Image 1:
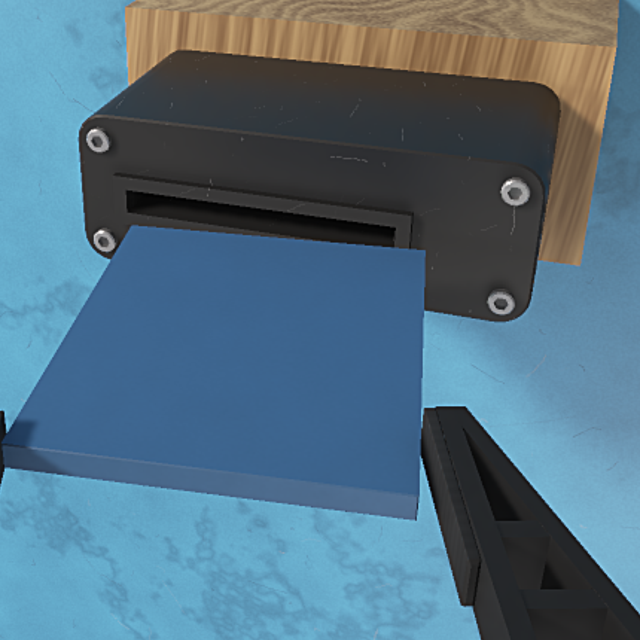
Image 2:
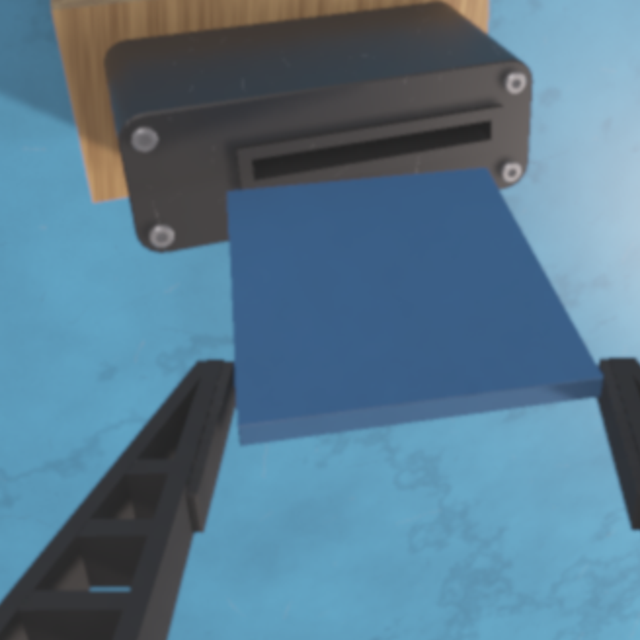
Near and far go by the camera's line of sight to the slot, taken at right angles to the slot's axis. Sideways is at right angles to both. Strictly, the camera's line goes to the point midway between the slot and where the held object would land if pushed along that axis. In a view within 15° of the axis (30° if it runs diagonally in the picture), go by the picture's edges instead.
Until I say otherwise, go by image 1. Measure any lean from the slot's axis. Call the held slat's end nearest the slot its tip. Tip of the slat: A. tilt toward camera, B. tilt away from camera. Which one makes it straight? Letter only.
A
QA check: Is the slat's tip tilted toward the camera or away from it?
The tip is tilted 5° away from the camera.
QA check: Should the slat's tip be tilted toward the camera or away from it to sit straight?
The tip should be tilted 5° toward the camera.
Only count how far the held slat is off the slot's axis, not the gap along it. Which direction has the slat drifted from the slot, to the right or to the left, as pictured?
It has drifted to the right.
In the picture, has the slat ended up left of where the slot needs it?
No
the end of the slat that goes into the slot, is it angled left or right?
left
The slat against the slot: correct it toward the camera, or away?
away
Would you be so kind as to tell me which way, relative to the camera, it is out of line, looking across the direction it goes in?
Toward the camera
